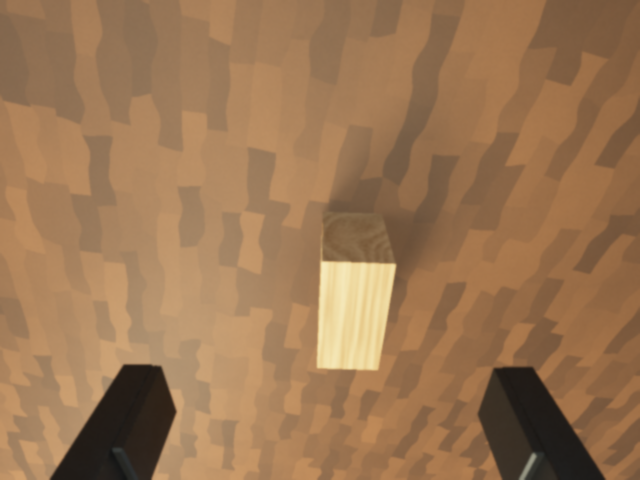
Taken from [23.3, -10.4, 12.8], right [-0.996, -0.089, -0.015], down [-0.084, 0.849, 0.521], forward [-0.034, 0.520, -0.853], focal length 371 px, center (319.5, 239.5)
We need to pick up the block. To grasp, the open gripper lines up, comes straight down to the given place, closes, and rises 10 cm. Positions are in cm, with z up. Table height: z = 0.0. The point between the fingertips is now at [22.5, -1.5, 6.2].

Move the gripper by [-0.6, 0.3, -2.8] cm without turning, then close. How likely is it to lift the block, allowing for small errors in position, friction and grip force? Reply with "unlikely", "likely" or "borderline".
borderline

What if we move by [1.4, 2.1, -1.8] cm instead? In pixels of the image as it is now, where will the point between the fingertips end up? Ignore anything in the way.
[281, 380]

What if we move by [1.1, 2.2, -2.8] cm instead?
[290, 361]
